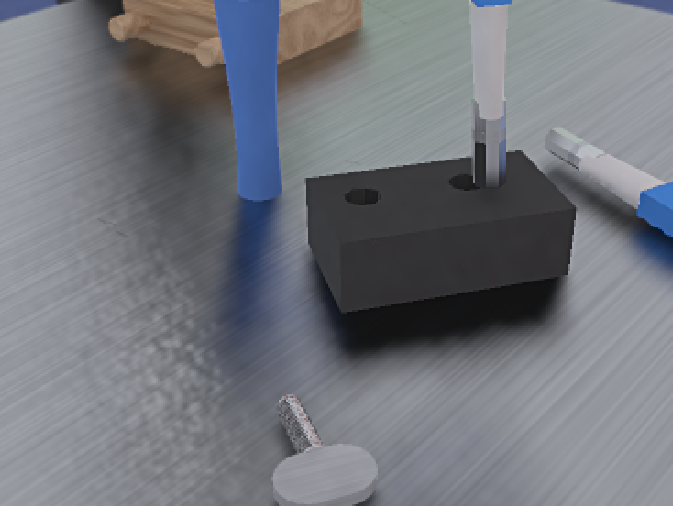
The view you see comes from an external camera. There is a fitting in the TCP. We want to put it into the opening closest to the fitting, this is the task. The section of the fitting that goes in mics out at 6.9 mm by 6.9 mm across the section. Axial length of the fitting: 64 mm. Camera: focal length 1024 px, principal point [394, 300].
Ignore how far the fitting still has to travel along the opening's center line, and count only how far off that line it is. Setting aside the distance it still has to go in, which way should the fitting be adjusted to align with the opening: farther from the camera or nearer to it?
Farther

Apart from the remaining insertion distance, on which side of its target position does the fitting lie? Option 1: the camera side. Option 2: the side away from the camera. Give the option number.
1

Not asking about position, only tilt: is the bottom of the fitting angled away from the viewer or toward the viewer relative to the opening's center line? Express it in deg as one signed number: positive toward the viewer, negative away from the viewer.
3.9

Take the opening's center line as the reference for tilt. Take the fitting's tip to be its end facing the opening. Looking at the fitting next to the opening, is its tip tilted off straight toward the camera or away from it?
Its tip is tilted off toward the camera.

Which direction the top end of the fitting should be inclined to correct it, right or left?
It should be inclined to the right.
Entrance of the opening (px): [466, 181]
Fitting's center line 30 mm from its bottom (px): [488, 50]
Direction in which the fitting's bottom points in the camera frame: [0.05, 0.87, 0.49]
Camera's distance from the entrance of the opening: 23.8 cm
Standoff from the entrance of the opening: 3 mm
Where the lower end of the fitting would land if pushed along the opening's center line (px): [488, 195]
